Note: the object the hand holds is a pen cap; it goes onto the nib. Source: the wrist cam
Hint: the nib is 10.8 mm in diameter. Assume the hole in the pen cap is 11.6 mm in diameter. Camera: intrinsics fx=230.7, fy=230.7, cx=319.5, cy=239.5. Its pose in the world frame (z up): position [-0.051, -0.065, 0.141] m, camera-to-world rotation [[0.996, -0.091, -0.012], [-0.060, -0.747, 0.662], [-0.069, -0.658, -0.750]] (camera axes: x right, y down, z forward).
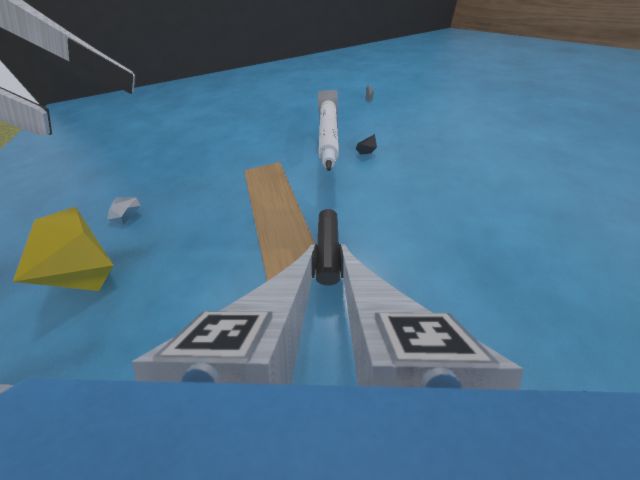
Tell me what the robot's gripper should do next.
Swing the pen cap's rear end 2.6° farther from the camera, pivoting on its leading end. Shift the pen cap 0.9 mm right and 24.2 mm closer to the camera. Then slide it straight on.
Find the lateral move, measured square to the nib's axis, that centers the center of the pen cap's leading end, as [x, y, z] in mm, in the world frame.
[1.7, -0.1, 24.1]
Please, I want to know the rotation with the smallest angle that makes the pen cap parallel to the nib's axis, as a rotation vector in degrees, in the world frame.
[3, 0, 0]
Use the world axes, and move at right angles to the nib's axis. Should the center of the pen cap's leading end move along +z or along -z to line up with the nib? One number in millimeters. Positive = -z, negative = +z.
-24.1
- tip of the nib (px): (328, 169)
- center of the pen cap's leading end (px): (328, 216)
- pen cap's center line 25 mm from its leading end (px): (328, 239)
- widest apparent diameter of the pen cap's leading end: 19 px
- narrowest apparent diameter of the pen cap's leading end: 14 px
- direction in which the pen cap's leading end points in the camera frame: [0.02, -0.72, 0.69]
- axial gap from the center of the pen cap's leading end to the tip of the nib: 26.8 mm
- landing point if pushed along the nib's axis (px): (327, 194)
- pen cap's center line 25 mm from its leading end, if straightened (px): (328, 240)
